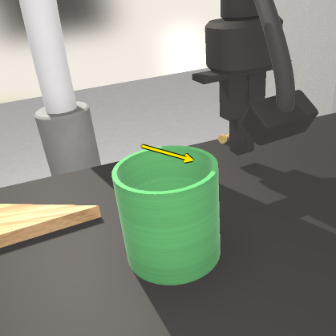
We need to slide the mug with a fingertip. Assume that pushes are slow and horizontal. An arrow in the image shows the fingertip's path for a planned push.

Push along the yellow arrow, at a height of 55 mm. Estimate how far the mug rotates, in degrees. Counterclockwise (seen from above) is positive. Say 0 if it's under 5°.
-22
